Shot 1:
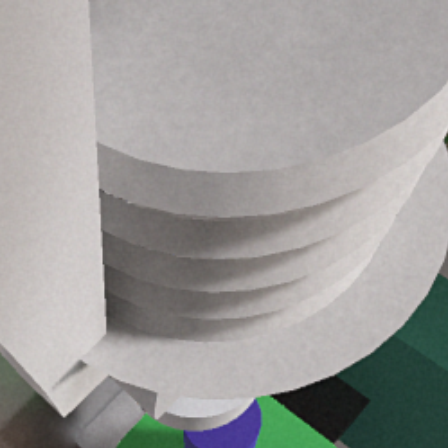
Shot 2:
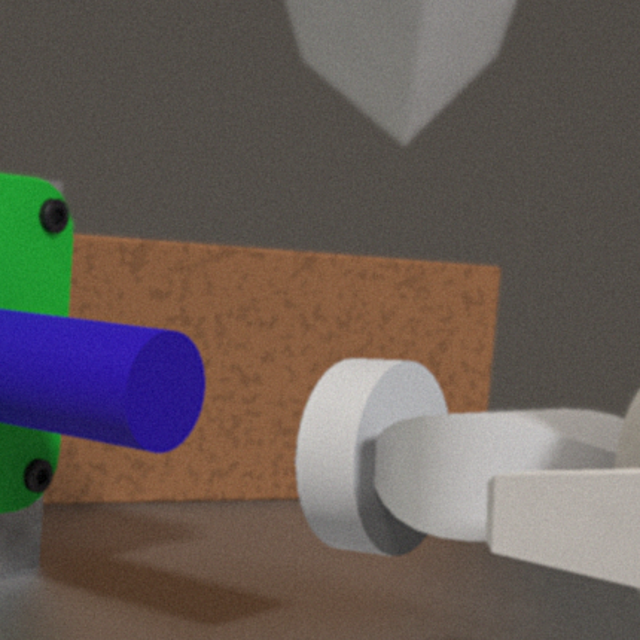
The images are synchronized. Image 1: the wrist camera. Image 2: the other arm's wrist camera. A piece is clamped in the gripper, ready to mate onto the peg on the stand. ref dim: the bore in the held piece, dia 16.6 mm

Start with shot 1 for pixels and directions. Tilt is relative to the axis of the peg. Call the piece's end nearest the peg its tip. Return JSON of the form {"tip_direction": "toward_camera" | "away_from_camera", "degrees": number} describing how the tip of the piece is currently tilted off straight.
{"tip_direction": "away_from_camera", "degrees": 3}
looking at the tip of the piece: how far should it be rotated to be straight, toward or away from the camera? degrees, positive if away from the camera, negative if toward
-3°
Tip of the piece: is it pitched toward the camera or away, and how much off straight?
Away, 3°
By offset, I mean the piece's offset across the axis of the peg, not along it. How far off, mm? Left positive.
5.7 mm
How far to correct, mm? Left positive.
-5.7 mm
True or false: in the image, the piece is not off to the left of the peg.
False
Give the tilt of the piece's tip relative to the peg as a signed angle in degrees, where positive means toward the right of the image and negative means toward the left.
-3°
